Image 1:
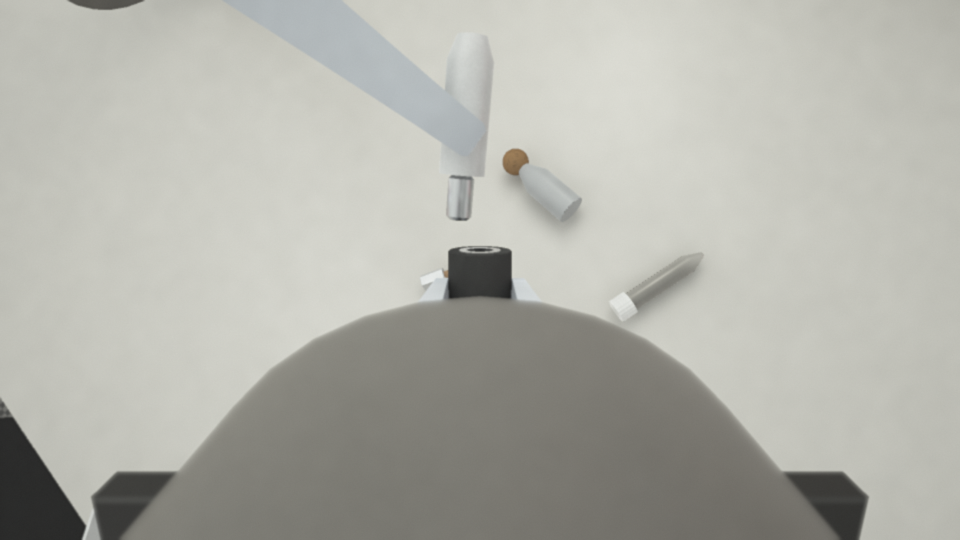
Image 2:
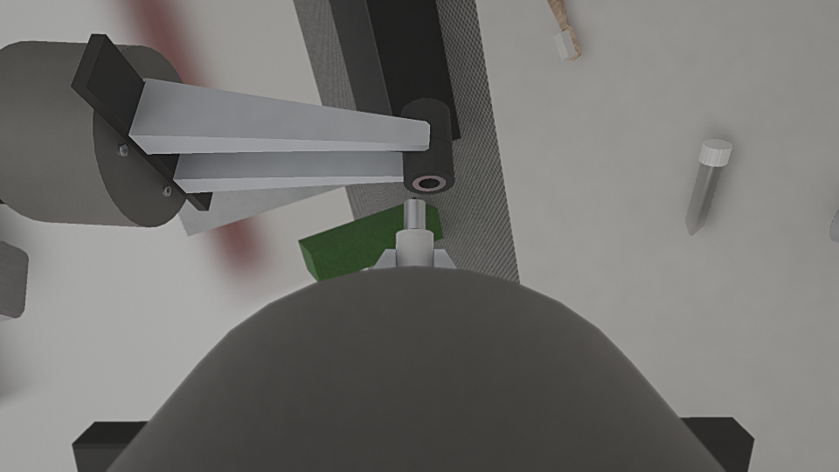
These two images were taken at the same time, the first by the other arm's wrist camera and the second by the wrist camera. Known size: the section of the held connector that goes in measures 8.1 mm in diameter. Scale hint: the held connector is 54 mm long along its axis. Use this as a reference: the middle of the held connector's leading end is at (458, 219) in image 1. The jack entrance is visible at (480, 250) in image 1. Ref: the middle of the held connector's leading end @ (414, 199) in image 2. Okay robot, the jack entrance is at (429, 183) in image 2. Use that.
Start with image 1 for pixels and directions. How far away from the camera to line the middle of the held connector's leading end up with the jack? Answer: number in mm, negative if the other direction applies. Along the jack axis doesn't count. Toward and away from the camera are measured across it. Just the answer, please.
6.2
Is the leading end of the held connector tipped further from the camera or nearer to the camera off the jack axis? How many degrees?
Further, 2 deg
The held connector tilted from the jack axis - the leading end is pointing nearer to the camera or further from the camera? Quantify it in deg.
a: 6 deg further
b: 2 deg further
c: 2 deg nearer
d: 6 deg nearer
b
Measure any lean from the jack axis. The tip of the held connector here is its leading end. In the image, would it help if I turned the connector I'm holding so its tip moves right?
Yes
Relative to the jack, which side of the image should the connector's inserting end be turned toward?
Right
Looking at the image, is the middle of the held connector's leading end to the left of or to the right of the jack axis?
Left
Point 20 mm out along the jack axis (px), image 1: (480, 188)
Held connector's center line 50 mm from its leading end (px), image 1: (471, 51)
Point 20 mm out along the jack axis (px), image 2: (431, 228)
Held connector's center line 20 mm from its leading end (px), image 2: (414, 249)
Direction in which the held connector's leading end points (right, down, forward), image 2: [-0.01, -0.96, 0.29]
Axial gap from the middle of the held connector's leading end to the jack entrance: 10.5 mm
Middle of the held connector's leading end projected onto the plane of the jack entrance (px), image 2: (413, 176)
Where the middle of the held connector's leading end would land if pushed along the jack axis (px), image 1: (458, 252)
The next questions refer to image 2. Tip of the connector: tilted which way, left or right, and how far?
2° to the right
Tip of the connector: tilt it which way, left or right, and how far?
2° to the left
